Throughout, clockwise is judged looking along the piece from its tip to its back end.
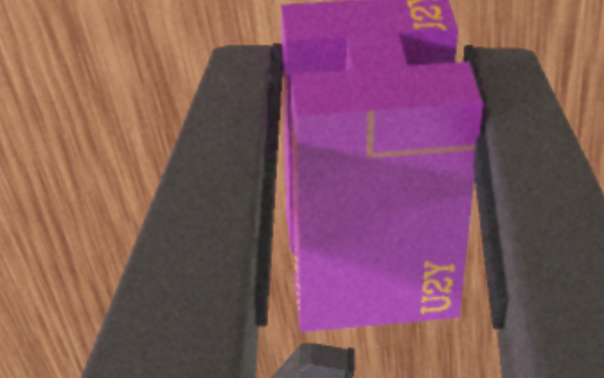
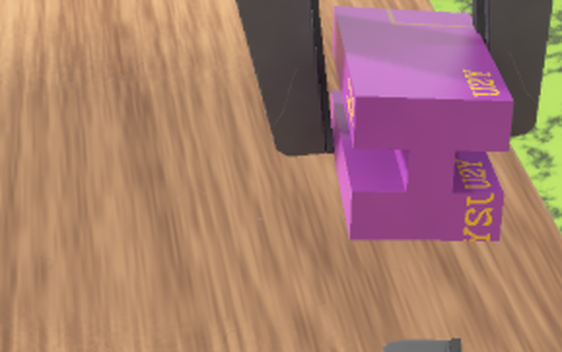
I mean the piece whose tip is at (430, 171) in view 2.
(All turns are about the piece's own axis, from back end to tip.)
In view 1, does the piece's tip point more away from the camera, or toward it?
away

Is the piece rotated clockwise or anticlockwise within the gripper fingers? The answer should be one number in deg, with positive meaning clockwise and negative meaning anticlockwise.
+7
